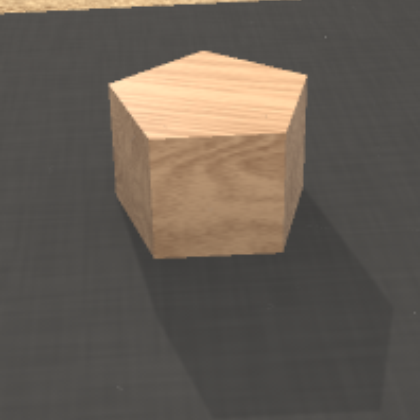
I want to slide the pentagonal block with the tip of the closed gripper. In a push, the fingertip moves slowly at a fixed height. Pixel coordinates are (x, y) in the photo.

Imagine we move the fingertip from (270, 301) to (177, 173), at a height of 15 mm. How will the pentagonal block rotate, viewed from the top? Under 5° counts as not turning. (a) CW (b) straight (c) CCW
a
